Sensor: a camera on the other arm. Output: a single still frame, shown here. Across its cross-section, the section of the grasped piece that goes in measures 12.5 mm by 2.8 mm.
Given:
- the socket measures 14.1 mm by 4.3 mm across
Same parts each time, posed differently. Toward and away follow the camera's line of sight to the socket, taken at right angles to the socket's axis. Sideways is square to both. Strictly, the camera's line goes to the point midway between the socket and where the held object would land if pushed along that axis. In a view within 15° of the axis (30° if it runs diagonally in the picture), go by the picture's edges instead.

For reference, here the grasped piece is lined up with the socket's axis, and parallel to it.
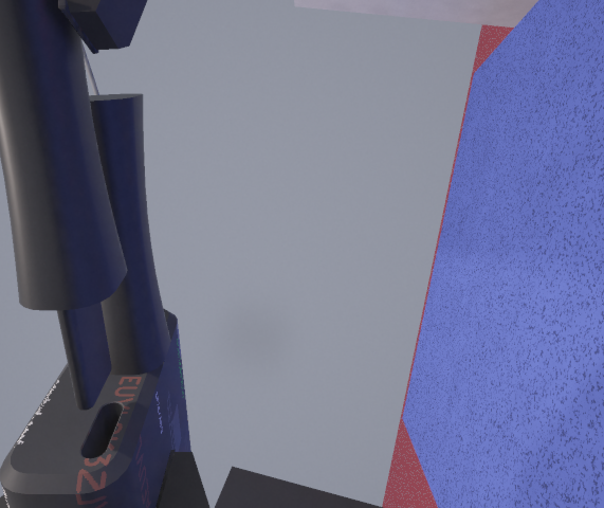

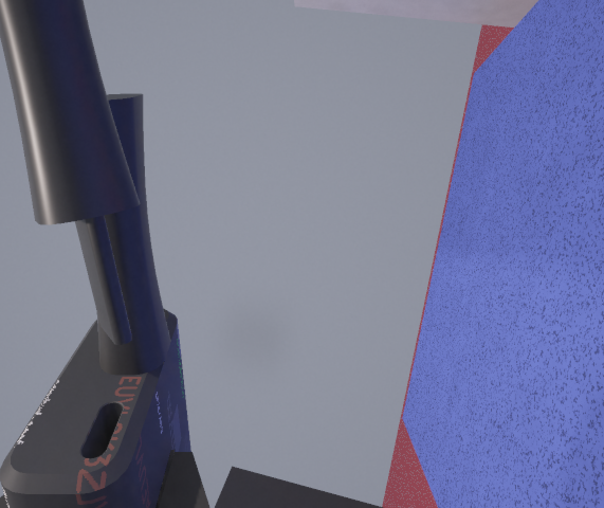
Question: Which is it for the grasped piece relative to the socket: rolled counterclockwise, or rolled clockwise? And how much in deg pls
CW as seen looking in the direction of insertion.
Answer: counterclockwise, 32 degrees

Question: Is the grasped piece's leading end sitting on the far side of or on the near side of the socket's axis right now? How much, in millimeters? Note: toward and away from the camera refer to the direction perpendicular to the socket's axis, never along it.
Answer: near side, 3.4 mm
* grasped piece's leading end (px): (115, 332)
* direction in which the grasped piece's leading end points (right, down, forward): [0.16, 0.96, 0.24]

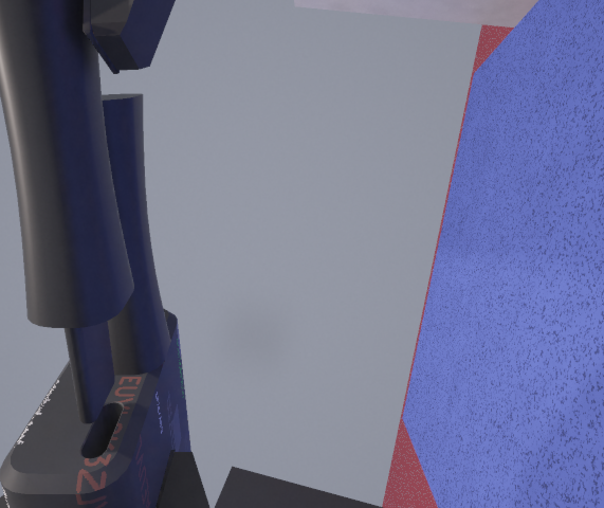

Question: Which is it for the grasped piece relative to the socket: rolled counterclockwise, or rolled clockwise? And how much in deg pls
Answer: clockwise, 1 degree

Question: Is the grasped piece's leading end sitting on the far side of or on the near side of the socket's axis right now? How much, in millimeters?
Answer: near side, 0.2 mm
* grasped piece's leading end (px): (98, 400)
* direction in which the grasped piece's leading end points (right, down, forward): [0.01, 0.93, 0.38]

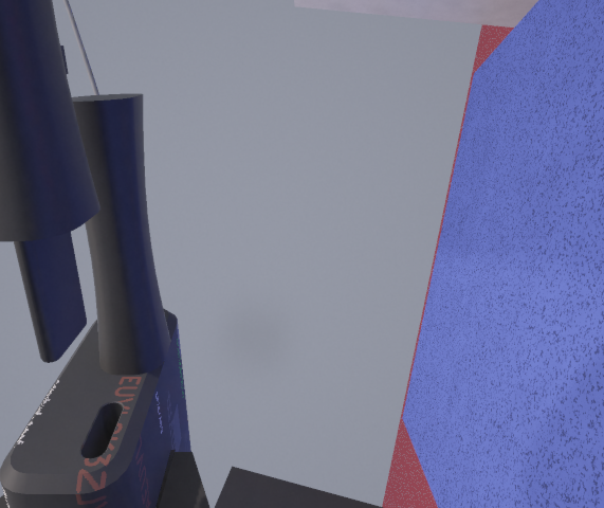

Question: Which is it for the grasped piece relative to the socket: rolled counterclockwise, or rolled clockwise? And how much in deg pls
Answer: clockwise, 3 degrees

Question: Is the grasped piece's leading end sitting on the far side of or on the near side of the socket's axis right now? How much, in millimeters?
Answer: near side, 3.0 mm
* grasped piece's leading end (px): (65, 340)
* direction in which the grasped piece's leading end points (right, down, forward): [0.05, 0.93, 0.37]

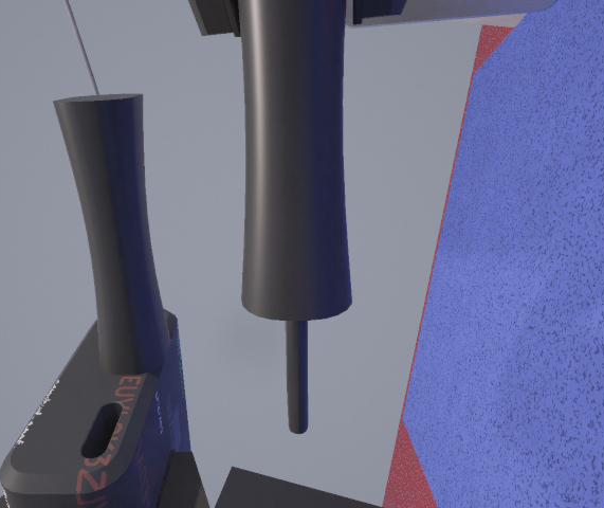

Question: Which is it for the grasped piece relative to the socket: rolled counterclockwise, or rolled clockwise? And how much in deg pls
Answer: clockwise, 1 degree

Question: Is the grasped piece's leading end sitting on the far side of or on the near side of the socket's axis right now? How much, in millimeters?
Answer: near side, 14.5 mm
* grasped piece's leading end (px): (296, 406)
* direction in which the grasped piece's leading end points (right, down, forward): [0.06, 0.93, 0.37]

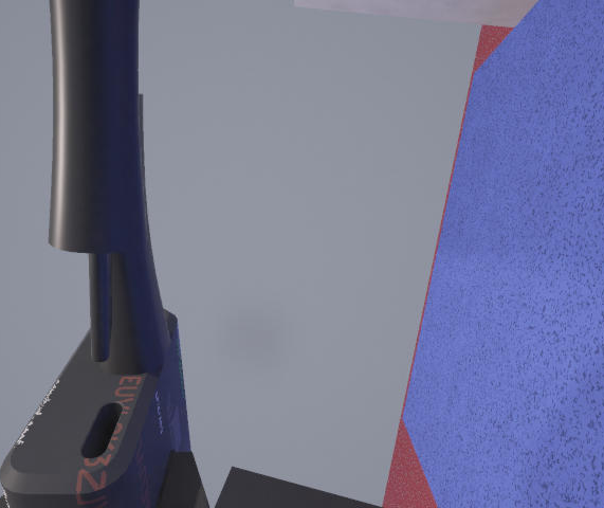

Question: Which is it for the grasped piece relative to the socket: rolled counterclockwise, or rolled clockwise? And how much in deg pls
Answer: counterclockwise, 14 degrees

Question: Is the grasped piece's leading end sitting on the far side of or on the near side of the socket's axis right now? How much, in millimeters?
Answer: far side, 1.4 mm
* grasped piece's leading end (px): (102, 342)
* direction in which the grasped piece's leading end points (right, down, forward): [-0.08, 0.93, 0.35]

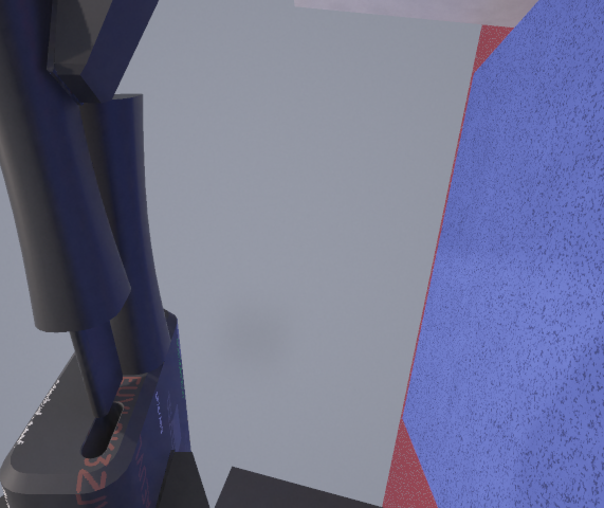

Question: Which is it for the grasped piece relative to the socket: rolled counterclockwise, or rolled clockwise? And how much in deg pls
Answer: 0 degrees

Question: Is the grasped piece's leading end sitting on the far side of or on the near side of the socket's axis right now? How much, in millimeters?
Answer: far side, 5.4 mm
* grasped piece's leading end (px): (109, 395)
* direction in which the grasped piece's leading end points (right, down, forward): [0.11, 0.91, 0.39]

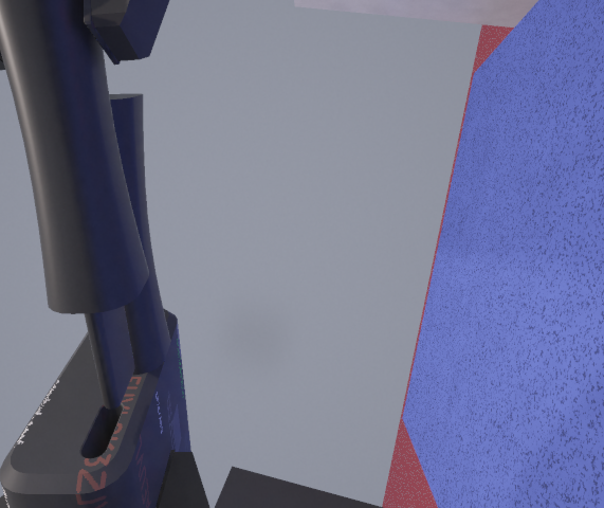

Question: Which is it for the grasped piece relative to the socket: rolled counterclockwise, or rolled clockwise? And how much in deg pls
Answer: 0 degrees

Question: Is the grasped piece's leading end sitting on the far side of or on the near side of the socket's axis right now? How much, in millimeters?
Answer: far side, 0.8 mm
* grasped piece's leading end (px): (120, 386)
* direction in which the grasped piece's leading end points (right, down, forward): [0.07, 0.92, 0.38]
